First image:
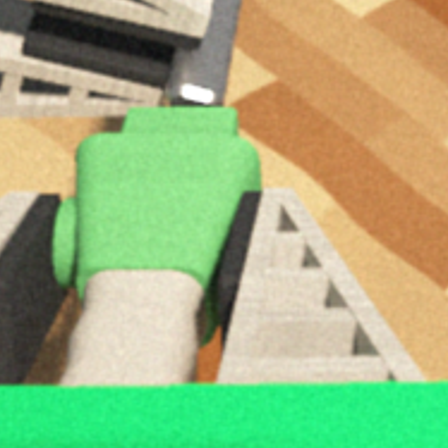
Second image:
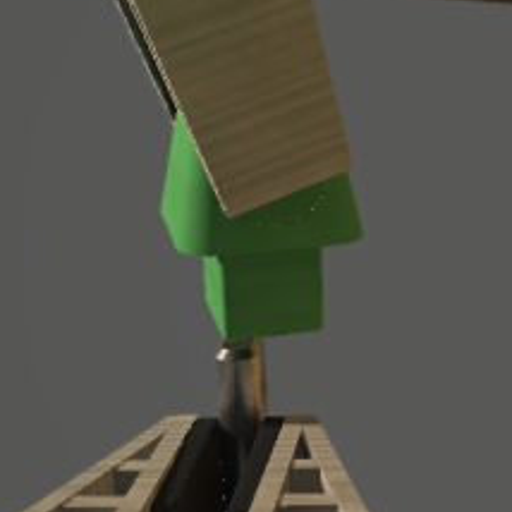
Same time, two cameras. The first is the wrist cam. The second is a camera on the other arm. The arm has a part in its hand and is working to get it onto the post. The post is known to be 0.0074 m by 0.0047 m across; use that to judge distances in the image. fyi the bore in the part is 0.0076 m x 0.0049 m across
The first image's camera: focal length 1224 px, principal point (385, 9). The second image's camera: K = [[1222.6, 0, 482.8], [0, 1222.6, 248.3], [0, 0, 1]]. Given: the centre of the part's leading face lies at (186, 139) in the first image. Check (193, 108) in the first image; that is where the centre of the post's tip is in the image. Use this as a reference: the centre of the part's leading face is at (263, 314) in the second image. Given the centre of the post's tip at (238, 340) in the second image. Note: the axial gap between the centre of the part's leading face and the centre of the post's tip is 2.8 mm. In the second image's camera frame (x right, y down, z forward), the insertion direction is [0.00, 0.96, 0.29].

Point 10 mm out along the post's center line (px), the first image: (182, 160)
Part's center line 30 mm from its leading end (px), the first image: (141, 329)
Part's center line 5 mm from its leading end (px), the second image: (261, 269)
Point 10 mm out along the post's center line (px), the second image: (233, 249)
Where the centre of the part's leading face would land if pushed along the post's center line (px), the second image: (264, 339)
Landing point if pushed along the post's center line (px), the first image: (188, 125)
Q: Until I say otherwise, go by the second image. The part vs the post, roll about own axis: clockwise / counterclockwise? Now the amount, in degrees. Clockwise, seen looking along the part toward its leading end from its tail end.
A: Counterclockwise, 19°
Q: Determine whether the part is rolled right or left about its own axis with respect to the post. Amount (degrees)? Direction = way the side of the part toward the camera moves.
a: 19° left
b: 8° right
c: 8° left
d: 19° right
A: d
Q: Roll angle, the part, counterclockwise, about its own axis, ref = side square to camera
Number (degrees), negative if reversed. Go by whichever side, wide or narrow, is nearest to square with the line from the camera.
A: 10
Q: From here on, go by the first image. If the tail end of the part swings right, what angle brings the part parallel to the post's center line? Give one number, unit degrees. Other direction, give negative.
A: 1
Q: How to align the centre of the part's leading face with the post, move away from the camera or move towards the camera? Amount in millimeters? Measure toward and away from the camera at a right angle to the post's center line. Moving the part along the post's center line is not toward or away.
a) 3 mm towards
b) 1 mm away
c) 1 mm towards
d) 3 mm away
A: a
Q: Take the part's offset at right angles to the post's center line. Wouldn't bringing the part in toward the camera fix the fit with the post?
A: Yes
